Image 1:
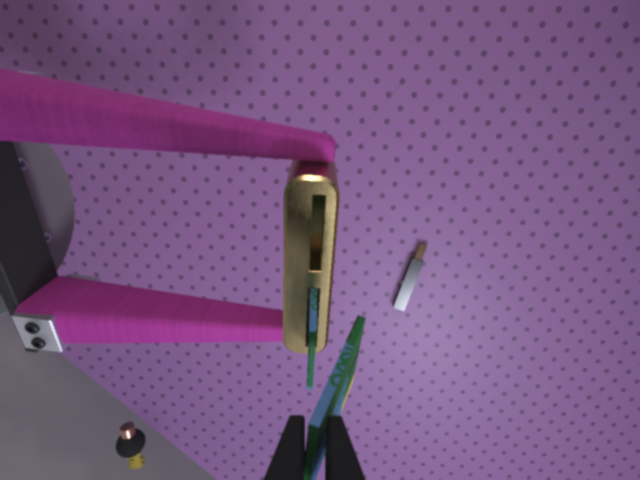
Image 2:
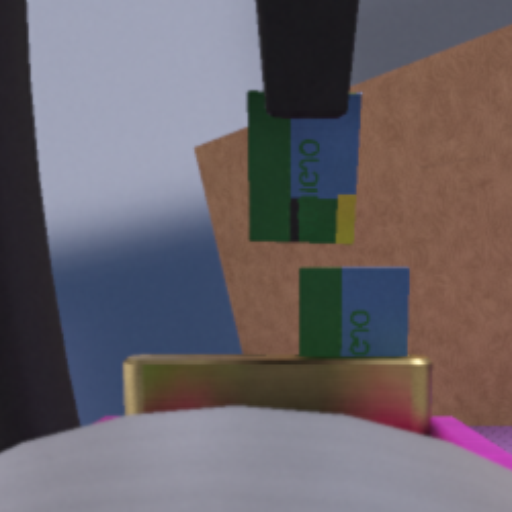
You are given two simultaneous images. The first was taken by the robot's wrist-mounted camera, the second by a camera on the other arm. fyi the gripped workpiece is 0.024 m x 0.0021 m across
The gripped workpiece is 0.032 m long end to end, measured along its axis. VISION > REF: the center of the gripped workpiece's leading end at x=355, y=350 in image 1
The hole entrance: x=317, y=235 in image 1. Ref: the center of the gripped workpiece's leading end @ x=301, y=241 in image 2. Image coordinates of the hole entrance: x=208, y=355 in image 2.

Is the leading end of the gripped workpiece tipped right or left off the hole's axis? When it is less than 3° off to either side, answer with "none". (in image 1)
Right

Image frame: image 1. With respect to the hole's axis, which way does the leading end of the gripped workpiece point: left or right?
Right
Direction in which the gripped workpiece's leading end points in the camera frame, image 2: [-0.02, 0.85, 0.53]
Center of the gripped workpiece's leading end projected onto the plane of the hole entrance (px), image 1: x=348, y=293

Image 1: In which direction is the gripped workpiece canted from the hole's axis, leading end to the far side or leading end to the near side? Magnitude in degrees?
Far side, 2°
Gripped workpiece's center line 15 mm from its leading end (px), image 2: x=302, y=175

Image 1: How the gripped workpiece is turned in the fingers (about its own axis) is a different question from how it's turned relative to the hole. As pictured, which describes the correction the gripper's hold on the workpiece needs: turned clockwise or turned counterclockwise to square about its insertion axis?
It needs to be turned counterclockwise.

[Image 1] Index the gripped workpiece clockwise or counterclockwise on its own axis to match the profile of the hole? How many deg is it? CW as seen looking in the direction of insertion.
Counterclockwise, 3°

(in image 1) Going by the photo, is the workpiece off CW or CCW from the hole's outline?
It's off 3° CW.
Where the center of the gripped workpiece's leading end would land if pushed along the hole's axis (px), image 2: x=301, y=352

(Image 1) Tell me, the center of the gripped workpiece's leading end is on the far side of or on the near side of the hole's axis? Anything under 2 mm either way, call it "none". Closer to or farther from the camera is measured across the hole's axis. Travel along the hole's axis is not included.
Far side

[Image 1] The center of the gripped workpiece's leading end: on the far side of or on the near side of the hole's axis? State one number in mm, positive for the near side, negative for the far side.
-22
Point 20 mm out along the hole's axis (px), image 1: x=316, y=271
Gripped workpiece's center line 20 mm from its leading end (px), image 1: x=329, y=411
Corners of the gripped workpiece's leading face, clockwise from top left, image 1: x=358, y=314, x=366, y=317, x=353, y=381, x=345, y=379
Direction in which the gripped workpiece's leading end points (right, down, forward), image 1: [0.36, -0.43, 0.83]
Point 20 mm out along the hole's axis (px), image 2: x=206, y=264
